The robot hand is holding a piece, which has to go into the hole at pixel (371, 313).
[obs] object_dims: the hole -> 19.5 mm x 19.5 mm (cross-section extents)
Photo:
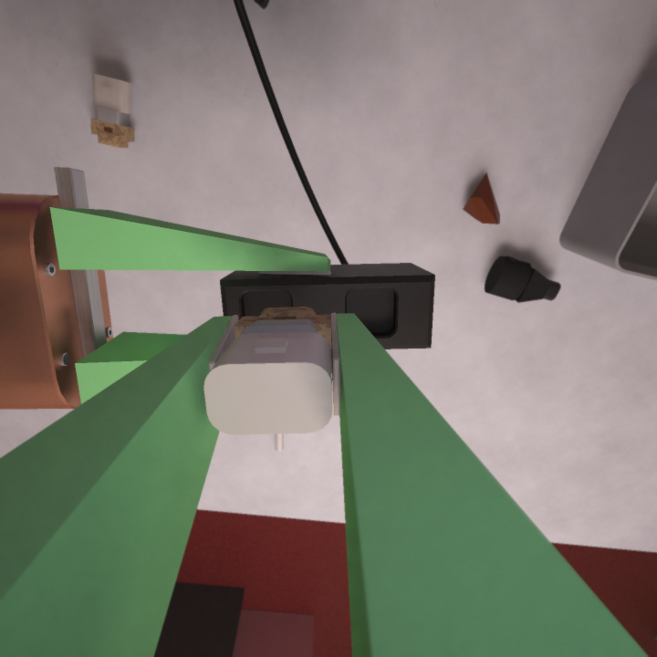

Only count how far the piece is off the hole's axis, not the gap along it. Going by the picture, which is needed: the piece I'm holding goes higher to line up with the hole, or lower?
higher

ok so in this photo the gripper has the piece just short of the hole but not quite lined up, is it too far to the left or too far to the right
too far to the left
